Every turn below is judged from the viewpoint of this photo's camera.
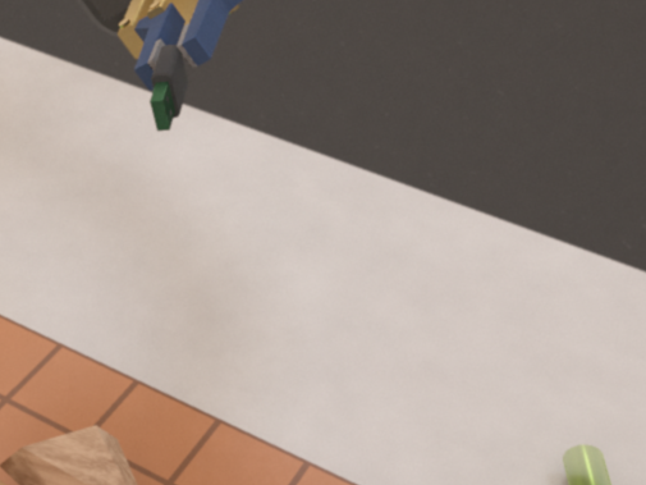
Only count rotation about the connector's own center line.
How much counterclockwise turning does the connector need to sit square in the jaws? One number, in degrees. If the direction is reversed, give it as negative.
+23
